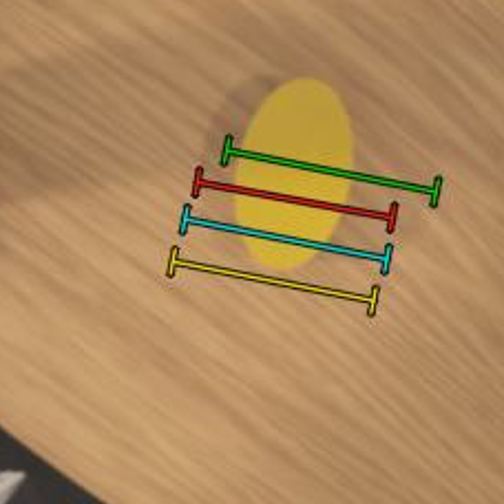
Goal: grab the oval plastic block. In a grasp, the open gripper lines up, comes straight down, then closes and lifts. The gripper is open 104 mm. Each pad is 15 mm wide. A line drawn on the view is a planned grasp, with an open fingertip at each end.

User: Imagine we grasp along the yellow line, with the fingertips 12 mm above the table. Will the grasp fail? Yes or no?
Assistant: Yes
